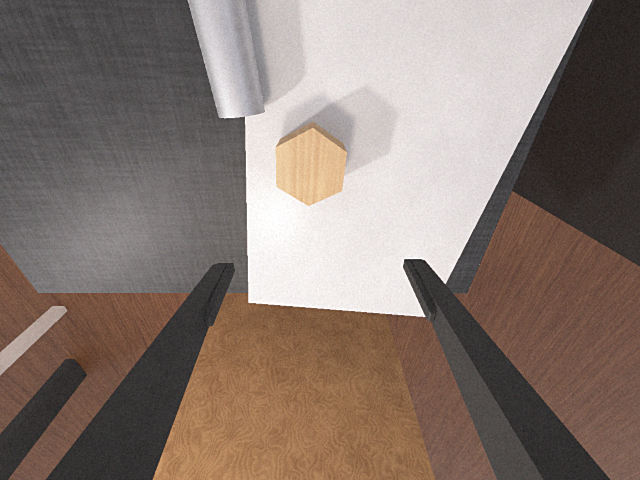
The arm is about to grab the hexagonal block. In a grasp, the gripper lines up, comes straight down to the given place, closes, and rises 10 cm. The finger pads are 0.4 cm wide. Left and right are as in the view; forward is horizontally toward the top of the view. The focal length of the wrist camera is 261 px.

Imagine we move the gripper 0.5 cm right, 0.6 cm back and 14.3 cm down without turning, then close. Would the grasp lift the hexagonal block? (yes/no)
no

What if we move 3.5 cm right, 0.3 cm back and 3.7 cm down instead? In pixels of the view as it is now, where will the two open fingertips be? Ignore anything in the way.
[322, 225] and [449, 223]

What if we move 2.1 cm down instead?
[246, 237] and [390, 234]

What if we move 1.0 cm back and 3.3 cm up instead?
[211, 361] and [428, 356]

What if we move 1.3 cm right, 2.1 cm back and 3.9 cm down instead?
[283, 252] and [400, 249]
